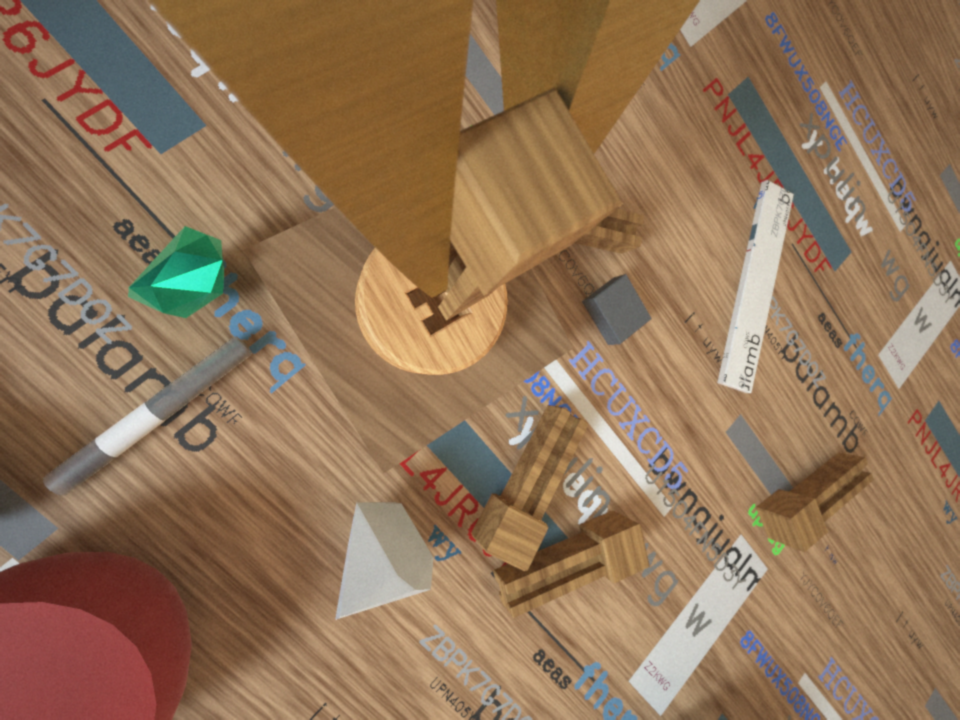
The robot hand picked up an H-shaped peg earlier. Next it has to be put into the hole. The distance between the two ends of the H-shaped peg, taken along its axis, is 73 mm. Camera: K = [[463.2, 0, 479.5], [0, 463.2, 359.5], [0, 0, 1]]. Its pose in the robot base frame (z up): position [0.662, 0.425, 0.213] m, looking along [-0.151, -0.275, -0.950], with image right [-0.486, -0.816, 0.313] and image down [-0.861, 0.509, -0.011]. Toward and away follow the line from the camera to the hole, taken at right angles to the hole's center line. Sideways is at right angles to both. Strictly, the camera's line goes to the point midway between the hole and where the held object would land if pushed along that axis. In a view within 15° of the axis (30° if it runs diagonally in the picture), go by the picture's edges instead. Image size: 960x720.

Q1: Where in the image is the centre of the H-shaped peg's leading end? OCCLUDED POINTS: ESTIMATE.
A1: (454, 286)
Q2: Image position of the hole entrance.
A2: (439, 302)
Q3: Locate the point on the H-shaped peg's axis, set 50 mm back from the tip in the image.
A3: (498, 225)
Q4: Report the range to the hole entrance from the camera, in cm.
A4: 17.1 cm
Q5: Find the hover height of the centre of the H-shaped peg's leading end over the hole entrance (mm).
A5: 25.4 mm
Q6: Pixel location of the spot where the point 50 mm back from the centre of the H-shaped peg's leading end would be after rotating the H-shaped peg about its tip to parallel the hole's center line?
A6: (516, 247)
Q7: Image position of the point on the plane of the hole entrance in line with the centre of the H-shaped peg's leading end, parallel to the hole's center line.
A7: (436, 297)
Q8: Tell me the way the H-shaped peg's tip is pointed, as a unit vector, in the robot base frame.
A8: [-0.12, -0.02, -0.99]
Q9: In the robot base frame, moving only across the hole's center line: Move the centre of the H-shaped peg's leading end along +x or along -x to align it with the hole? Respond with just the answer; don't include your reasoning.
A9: -x
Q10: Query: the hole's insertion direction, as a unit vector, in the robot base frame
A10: [0.00, 0.00, -1.00]
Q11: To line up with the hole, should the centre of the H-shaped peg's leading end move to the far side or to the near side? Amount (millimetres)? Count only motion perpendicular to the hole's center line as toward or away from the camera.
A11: 0.0 mm
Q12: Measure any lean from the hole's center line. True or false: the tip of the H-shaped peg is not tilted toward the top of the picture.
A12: True
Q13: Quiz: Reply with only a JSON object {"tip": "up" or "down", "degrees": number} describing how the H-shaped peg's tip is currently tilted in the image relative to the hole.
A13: {"tip": "down", "degrees": 7}
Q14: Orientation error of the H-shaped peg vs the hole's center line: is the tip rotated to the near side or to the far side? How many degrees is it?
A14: Far side, 1°
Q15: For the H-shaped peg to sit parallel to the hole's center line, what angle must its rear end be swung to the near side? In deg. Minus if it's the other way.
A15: -1
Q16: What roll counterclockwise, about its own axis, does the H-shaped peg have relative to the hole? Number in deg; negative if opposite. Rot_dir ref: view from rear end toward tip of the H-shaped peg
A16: 0
